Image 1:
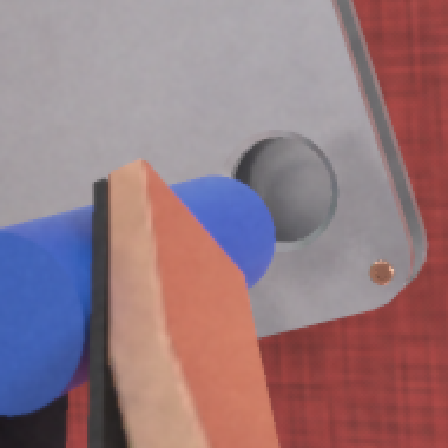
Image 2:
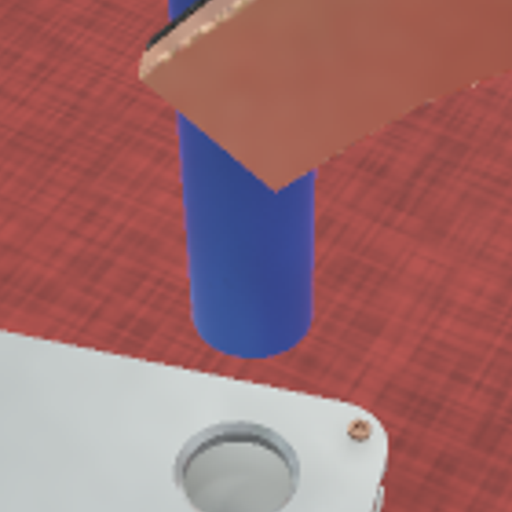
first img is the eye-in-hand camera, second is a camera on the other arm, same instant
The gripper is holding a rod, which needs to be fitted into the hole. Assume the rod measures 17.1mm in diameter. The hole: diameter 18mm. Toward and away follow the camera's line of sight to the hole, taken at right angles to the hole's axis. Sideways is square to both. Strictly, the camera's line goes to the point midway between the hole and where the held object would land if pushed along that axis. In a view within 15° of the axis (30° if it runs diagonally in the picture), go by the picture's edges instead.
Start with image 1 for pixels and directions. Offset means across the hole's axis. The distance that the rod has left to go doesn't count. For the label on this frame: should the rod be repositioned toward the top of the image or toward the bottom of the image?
Top

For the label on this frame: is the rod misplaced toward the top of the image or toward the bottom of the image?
Bottom

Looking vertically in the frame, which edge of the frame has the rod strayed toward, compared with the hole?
The bottom edge

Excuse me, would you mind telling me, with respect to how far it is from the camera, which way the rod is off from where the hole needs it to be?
Too near the camera

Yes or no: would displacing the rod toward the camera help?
No

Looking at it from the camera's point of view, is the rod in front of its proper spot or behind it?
front
